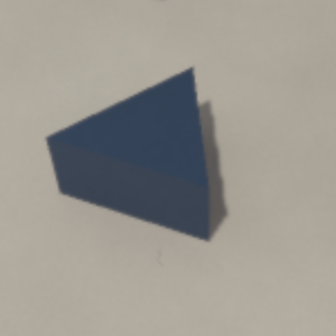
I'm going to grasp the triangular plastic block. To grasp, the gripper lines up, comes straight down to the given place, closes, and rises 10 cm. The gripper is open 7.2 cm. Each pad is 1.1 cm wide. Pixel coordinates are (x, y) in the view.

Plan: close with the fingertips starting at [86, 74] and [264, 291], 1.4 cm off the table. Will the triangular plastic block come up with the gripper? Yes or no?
Yes
